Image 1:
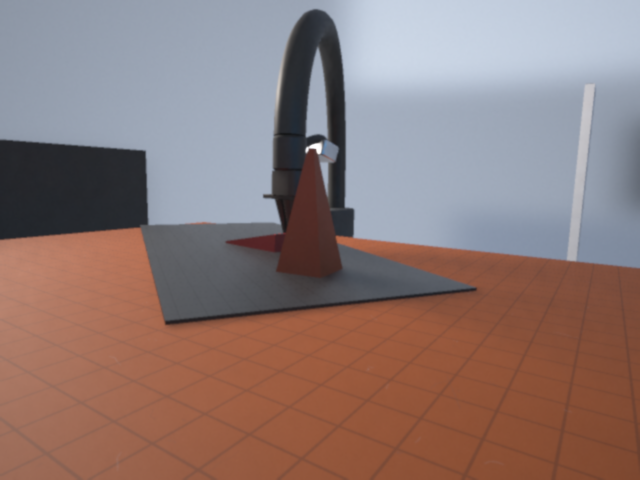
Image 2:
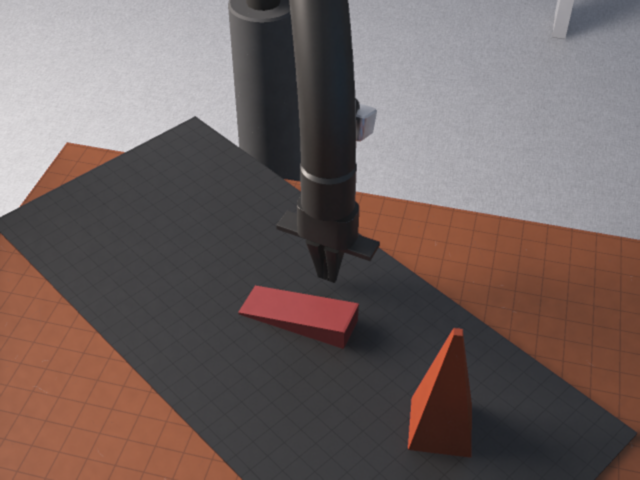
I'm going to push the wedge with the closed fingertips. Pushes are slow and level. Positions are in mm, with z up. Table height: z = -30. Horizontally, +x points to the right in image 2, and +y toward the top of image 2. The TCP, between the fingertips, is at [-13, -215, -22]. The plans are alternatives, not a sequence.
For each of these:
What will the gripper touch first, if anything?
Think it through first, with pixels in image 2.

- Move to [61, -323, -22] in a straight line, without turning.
Path of the gripper's tip: [327, 279] to [419, 377]
Height above the table: 8 mm to 8 mm
After 42 mm, a finger hits the wedge at [358, 303].
Answer: The wedge

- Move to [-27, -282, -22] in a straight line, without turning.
Path of the gripper's tip: [327, 279] to [310, 337]
Height above the table: 8 mm to 8 mm
After 25 mm, a finger hits the wedge at [328, 298].
Answer: The wedge

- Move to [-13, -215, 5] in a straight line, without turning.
Path of the gripper's tip: [327, 279] to [327, 258]
Height above the table: 8 mm to 35 mm
Nothing is in the way.
Answer: Nothing

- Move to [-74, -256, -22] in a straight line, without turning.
Path of the gripper's tip: [327, 279] to [257, 313]
Height above the table: 8 mm to 8 mm
After 30 mm, a finger hits the wedge at [306, 294].
Answer: The wedge
